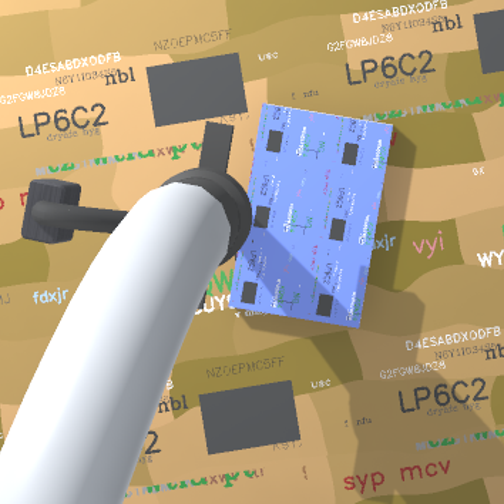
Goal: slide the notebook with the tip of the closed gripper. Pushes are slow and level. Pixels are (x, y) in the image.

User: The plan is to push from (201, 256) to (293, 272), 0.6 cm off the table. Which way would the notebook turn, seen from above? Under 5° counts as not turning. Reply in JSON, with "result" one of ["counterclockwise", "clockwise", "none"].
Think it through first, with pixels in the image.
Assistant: In the image, it goes mostly right.
The center of mass is at (311, 214).
The push's line passes below the center of mass.
Pushing right, below the center of mass, turns it counterclockwise.
Answer: {"result": "counterclockwise"}
